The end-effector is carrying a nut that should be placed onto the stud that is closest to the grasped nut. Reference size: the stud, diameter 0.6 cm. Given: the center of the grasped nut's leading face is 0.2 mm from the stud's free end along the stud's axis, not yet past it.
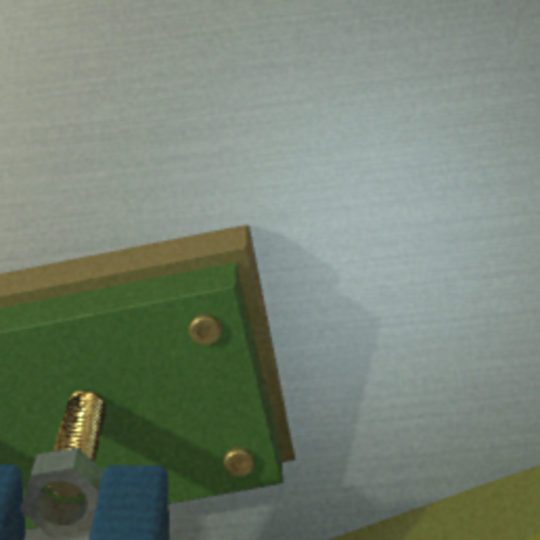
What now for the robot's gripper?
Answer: It's lined up and straight, so guide it straight on.
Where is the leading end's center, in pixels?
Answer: (67, 480)
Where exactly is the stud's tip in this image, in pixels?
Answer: (67, 480)
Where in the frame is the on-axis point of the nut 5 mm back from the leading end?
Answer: (61, 502)
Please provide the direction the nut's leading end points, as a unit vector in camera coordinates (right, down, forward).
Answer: [0.02, -0.33, 0.94]
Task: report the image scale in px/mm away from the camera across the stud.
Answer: 6.5
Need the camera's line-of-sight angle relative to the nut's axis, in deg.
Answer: 34 deg
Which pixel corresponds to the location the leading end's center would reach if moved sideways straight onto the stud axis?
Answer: (67, 480)
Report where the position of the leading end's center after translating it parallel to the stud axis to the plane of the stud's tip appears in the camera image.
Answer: (67, 480)
